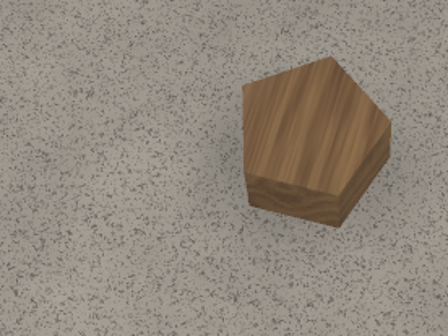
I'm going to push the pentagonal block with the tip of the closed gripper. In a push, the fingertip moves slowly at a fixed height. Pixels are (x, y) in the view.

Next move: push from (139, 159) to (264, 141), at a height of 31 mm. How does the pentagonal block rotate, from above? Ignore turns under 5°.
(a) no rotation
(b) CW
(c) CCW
a
